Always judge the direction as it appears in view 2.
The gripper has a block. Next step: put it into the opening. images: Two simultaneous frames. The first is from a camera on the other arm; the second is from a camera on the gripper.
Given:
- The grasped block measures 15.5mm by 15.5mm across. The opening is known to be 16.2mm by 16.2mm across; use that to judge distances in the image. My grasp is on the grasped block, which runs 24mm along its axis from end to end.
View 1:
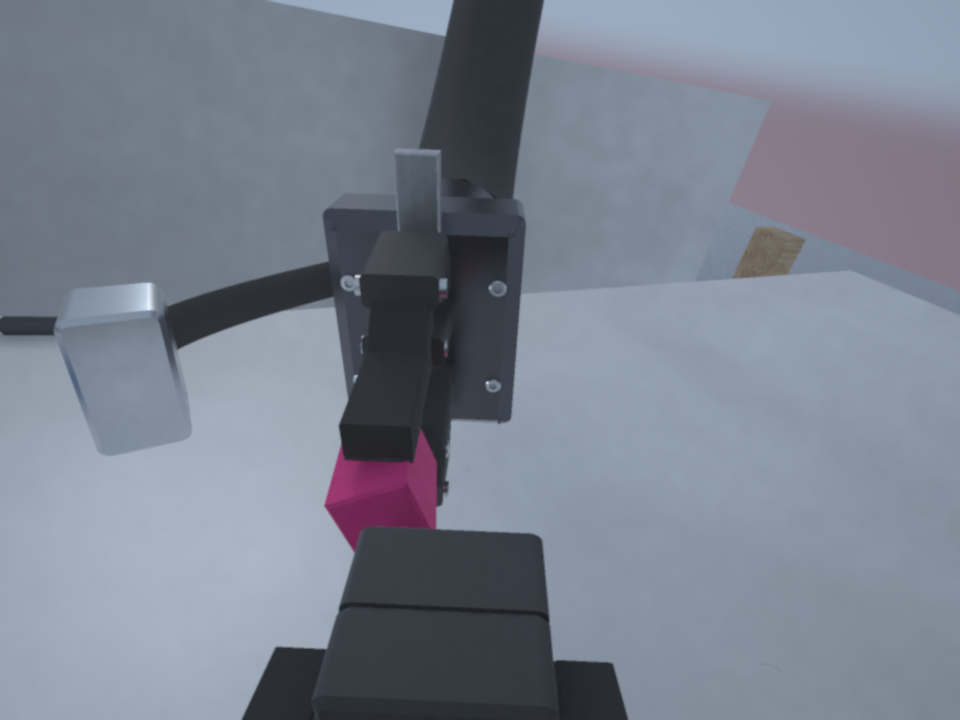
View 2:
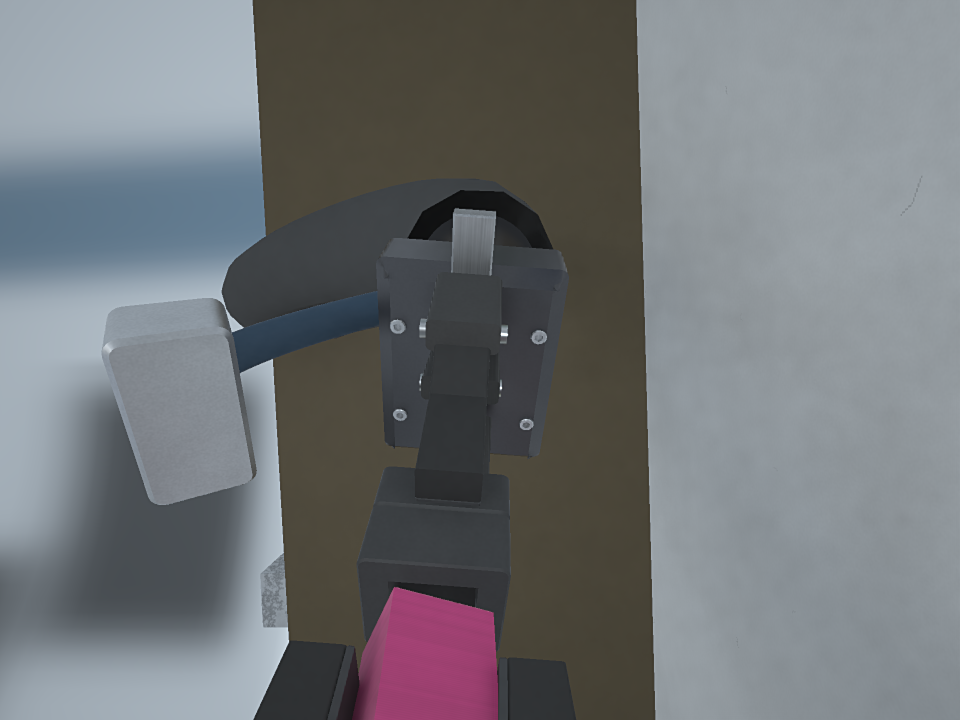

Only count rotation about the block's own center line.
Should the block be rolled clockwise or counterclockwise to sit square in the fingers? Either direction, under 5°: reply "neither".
Counterclockwise

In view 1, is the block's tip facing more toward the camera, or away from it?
Toward

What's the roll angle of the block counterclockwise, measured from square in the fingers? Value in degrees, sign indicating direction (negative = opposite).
-19
